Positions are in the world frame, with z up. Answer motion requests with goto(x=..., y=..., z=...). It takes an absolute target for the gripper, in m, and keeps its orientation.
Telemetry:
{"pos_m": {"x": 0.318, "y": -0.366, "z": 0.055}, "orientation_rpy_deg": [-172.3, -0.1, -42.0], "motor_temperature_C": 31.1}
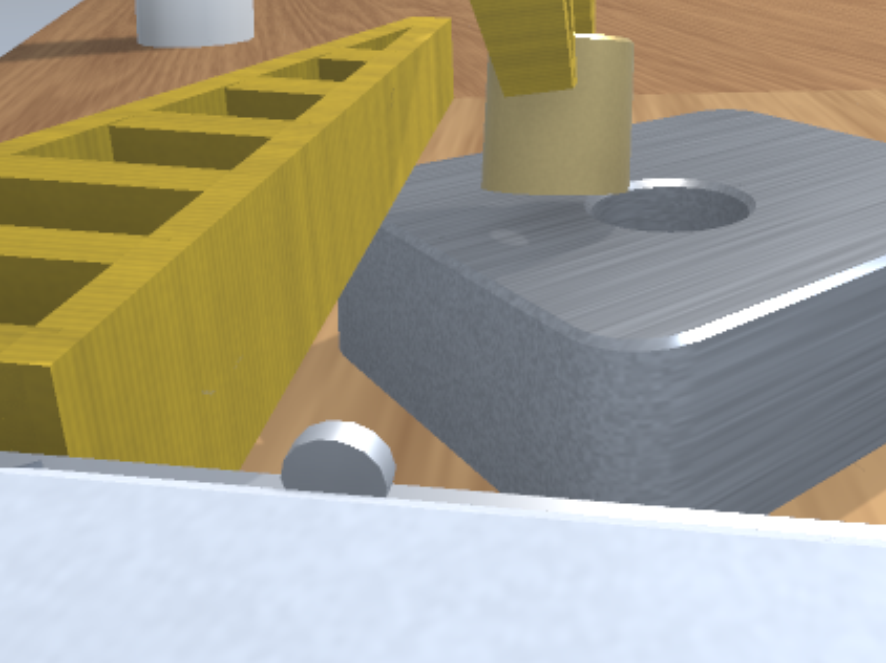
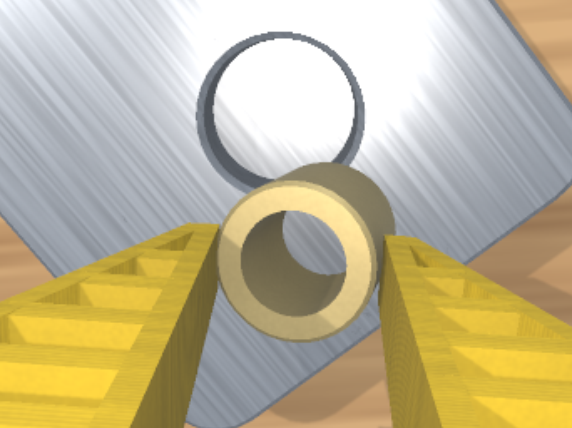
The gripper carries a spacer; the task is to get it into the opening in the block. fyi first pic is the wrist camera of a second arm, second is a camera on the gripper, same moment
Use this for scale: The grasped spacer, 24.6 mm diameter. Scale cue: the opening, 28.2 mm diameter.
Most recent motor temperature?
31.1 C
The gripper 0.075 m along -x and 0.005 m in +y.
goto(x=0.243, y=-0.361, z=0.055)
